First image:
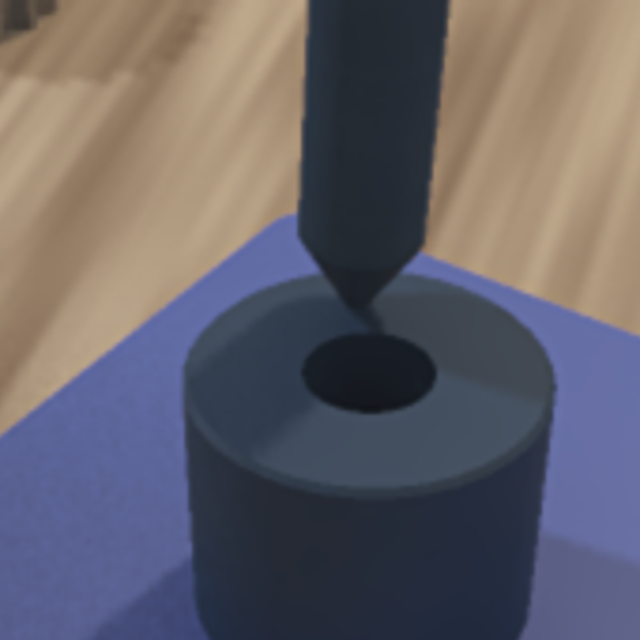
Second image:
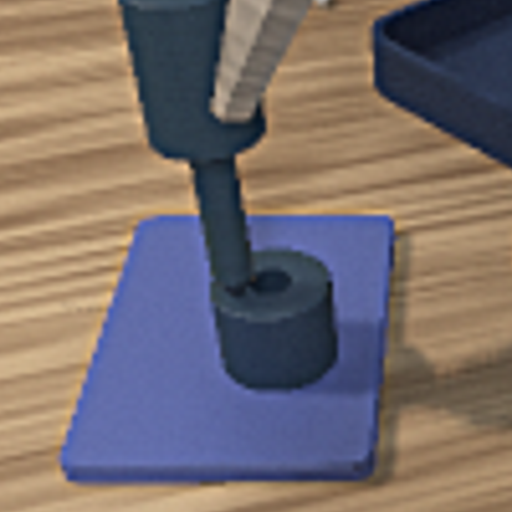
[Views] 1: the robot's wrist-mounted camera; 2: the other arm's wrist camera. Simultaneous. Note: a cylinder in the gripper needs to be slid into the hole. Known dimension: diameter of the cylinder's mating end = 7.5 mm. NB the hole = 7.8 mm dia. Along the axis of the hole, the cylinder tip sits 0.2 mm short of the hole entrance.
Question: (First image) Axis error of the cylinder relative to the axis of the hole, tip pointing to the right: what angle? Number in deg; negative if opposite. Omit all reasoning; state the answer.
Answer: -3

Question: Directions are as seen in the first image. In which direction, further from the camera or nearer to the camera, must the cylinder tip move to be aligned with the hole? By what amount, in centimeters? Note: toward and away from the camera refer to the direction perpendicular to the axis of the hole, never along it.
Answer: Nearer, 0.68 cm

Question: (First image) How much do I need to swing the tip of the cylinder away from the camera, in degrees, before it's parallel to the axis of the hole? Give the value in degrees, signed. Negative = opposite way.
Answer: 0

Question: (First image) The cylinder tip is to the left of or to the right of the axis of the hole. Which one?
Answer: Left

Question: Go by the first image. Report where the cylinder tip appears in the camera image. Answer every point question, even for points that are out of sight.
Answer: [356, 300]

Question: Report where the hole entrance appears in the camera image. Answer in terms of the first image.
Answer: [369, 372]

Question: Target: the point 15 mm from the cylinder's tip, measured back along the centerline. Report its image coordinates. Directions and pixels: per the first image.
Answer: [374, 55]

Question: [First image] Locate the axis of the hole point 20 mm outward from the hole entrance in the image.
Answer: [379, 29]

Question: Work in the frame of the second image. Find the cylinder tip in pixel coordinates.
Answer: [237, 295]

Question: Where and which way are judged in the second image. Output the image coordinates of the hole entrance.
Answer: [270, 281]

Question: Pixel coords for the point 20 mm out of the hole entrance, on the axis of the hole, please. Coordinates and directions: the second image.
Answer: [256, 183]

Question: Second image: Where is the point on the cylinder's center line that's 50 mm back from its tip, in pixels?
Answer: [186, 19]

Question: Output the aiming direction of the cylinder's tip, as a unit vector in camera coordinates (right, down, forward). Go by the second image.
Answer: [0.05, 0.76, 0.65]

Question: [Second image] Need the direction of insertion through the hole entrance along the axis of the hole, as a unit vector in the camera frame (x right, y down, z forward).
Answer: [0.02, 0.74, 0.68]

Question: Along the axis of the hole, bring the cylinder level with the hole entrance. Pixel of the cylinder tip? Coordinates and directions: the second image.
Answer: [237, 296]

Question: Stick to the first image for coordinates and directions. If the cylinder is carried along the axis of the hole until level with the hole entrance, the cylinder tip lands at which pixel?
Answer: [356, 303]

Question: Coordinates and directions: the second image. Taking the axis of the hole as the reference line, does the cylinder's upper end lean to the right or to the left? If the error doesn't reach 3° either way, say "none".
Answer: none

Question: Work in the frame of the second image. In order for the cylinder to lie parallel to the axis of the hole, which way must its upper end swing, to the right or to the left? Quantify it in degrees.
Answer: Right, 1°
